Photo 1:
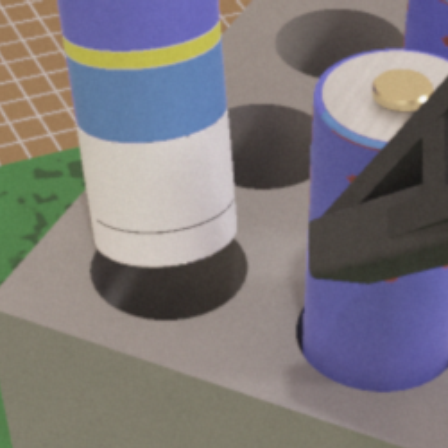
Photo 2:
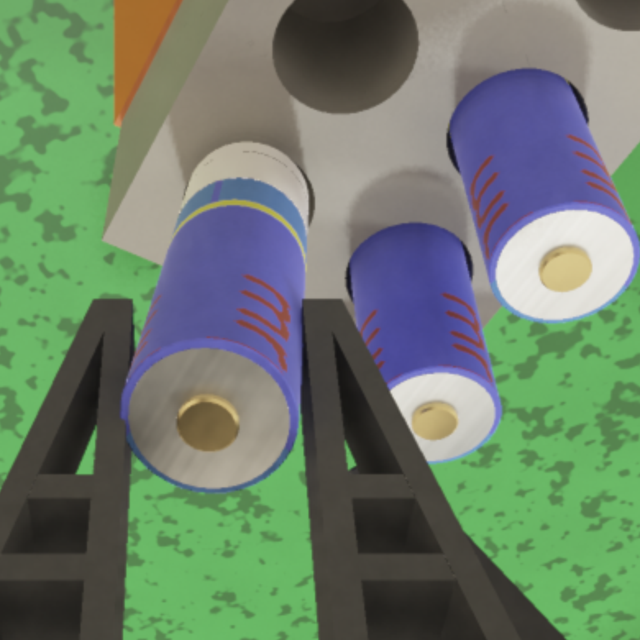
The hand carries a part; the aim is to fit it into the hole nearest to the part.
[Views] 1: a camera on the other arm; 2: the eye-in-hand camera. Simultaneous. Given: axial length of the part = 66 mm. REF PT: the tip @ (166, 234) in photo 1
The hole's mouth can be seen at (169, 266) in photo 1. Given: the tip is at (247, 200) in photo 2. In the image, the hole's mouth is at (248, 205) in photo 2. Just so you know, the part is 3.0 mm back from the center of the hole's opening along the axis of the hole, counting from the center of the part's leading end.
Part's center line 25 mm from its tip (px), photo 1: (142, 40)
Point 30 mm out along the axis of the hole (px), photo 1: (156, 59)
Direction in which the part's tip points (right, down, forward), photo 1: [0.06, 0.79, 0.61]
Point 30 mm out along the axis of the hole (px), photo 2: (248, 326)
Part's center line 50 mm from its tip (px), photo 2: (220, 352)
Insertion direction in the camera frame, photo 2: [0.03, -0.64, 0.77]
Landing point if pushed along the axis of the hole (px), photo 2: (247, 189)
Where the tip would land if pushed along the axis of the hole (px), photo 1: (167, 252)

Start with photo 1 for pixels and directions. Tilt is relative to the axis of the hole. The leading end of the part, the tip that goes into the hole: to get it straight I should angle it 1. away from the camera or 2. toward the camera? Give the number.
1

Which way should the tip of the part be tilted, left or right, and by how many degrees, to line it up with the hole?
Left, 3.0 degrees

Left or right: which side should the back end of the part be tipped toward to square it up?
Right

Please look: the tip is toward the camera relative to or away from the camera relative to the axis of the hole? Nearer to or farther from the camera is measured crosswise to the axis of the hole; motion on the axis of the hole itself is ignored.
Away

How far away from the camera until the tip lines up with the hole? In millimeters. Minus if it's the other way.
-3

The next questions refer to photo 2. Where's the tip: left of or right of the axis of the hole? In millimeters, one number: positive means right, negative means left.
0
